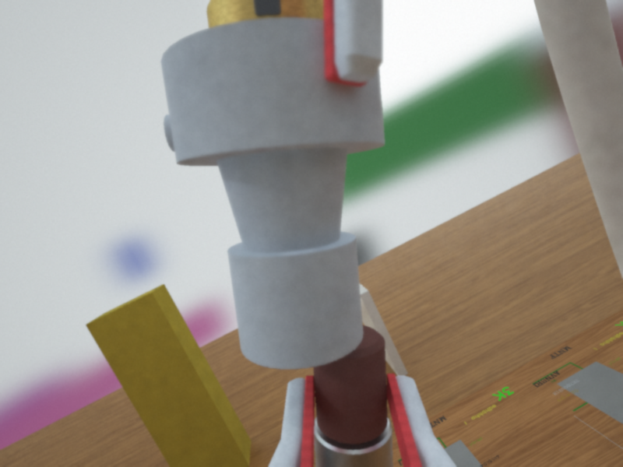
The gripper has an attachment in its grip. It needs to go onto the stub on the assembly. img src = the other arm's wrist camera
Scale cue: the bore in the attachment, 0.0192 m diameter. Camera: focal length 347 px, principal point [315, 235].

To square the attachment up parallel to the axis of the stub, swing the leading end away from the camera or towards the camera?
Towards

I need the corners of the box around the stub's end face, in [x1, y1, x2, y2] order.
[316, 323, 379, 350]

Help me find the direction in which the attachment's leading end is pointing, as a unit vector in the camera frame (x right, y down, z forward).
[0.09, 0.98, 0.16]

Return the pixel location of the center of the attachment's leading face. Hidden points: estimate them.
[302, 337]

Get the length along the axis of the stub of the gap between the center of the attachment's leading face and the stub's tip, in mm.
3 mm

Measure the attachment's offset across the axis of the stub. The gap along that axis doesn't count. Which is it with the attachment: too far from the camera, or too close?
Too close to the camera, 7 mm.

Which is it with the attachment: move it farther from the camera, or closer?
Move it farther from the camera, 7 mm.

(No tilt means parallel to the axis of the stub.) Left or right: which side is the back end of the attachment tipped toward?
Left

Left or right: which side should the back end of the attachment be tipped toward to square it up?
Right

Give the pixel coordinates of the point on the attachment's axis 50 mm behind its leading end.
[278, 113]

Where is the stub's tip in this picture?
[347, 335]

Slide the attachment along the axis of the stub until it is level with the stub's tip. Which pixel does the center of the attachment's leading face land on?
[303, 350]

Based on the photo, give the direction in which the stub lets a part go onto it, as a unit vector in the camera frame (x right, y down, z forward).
[0.06, 0.99, 0.13]
